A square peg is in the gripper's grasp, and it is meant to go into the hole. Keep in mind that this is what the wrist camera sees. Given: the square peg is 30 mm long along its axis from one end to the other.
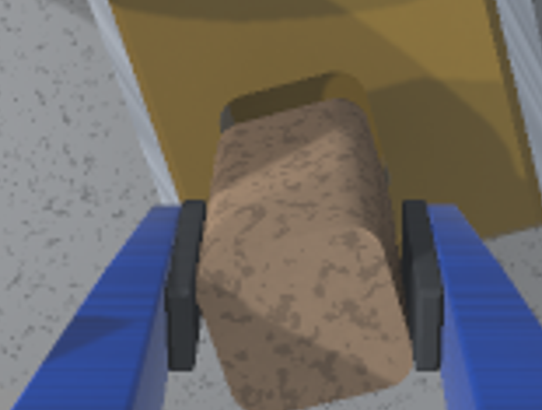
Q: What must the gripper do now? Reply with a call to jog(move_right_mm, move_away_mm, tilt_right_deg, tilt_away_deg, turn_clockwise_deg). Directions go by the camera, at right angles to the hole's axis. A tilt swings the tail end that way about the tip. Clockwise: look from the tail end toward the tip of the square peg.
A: jog(-0.1, 0.0, -1, 0, 0)
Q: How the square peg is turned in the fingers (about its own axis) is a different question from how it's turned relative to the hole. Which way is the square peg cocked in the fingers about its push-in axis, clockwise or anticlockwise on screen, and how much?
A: anticlockwise, 16°
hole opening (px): [305, 152]
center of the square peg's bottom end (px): [305, 180]
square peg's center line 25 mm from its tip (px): [305, 297]
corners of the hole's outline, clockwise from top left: [211, 103], [358, 64], [396, 199], [255, 234]
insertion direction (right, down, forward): [0.01, -0.39, 0.92]
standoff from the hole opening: 8 mm
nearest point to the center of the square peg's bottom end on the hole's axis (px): [304, 180]
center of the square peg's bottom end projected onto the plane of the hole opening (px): [306, 151]
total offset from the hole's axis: 0 mm
